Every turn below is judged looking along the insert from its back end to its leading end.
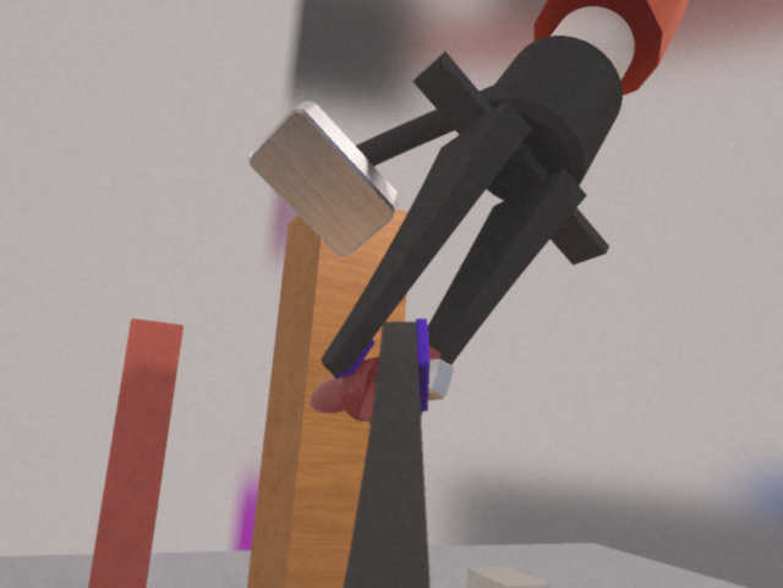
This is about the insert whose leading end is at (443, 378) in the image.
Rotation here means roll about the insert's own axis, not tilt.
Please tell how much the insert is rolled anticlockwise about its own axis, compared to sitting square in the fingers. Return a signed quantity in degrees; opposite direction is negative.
-16
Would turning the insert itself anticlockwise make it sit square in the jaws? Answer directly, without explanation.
Yes
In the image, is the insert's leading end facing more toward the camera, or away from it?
Toward
